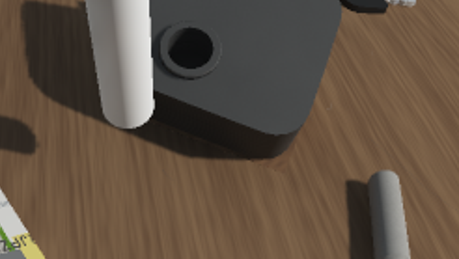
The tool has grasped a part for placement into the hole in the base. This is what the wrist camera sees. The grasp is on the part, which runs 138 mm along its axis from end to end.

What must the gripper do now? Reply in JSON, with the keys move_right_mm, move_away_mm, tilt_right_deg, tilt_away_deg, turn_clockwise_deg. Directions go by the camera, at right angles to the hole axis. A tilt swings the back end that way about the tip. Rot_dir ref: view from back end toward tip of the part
{"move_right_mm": 16.6, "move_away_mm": 28.4, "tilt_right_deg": 4, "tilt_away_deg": -8, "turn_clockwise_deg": 0}
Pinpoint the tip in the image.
(128, 105)
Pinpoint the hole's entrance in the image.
(190, 47)
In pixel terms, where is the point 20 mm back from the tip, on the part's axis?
(124, 69)
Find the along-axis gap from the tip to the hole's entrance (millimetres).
18
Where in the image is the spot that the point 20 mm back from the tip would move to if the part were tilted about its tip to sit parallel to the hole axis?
(128, 79)
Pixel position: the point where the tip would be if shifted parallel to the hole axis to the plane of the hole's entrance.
(127, 126)
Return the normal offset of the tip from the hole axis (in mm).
33
